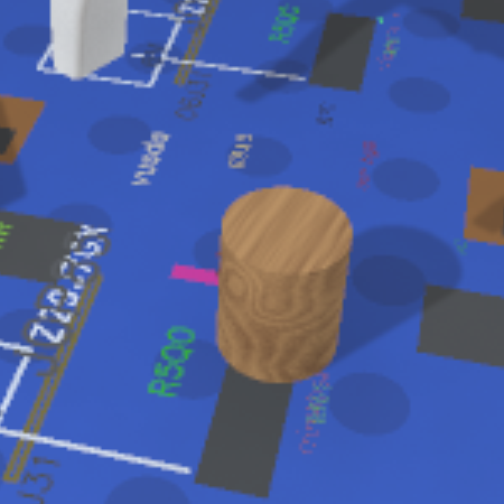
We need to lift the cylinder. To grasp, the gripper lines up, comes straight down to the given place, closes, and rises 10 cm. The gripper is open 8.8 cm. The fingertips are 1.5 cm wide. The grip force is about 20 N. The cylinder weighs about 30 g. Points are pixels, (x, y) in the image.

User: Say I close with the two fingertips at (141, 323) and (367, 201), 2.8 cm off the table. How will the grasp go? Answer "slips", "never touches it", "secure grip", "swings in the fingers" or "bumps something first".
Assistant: secure grip
